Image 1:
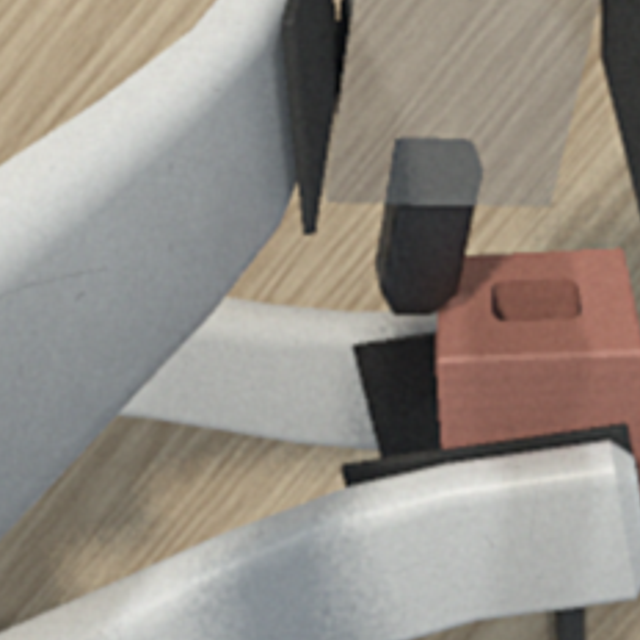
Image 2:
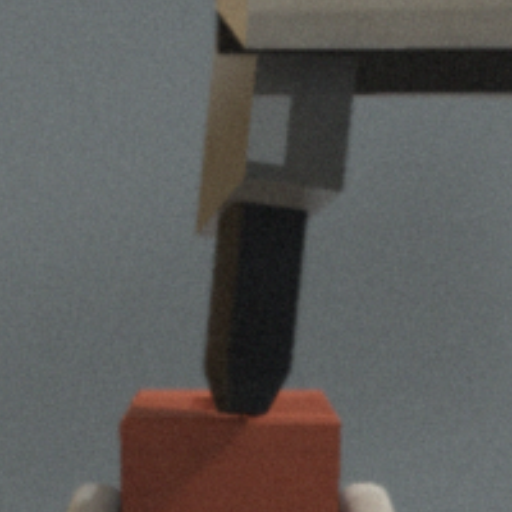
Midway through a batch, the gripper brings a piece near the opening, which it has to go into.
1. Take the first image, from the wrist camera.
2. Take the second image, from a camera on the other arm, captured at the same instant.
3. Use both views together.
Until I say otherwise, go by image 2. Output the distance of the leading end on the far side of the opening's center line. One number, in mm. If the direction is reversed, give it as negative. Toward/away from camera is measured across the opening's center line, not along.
-13
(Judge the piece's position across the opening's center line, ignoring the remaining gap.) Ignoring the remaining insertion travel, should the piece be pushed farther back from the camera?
Yes.
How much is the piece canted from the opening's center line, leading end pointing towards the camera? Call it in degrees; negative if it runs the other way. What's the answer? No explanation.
+12
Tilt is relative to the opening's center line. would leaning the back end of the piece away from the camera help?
no
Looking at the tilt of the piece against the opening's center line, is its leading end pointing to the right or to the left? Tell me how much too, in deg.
6° left
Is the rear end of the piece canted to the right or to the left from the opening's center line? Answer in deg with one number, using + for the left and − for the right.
-6
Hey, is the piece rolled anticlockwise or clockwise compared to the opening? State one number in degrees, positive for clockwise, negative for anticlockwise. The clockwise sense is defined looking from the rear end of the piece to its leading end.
-10
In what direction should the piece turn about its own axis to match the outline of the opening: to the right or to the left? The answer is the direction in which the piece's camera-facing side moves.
left
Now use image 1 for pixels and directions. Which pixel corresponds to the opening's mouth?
(535, 299)
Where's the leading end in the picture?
(411, 303)
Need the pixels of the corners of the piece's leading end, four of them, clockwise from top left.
(386, 292), (430, 292), (435, 315), (391, 315)
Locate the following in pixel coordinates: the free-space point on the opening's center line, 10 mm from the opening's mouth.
(533, 215)
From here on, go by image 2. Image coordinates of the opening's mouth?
(230, 402)
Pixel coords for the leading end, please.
(241, 413)
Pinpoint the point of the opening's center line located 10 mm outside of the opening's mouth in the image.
(230, 286)
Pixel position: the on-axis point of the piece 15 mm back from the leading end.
(261, 221)
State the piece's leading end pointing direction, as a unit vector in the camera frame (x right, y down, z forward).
[-0.10, 0.99, 0.07]
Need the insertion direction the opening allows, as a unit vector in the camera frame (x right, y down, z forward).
[0.00, 0.96, 0.27]
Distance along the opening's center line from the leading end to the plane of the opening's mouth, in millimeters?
1 mm
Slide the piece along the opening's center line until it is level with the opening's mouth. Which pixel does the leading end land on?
(241, 423)
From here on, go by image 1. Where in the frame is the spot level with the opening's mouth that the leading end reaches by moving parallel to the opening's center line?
(411, 309)
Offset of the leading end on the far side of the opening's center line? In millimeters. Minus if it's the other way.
-1
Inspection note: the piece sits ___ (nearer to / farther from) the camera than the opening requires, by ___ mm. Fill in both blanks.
Nearer to, 1 mm
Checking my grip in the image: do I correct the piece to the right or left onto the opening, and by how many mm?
Right, 13 mm
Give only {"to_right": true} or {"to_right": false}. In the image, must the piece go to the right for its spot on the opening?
{"to_right": true}
